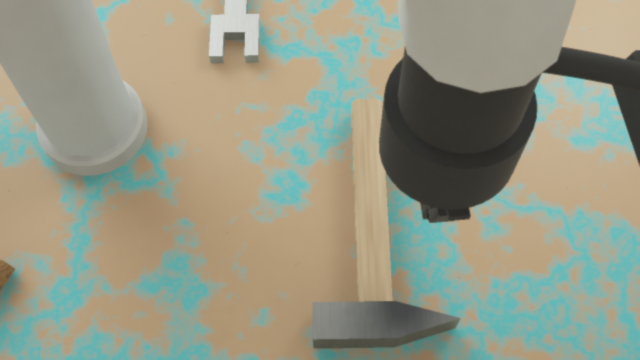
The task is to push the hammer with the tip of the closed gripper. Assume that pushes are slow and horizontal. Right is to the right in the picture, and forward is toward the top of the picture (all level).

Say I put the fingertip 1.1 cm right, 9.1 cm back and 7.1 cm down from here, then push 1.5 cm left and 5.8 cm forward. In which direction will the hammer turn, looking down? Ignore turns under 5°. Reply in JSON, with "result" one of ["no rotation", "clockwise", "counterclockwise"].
{"result": "counterclockwise"}
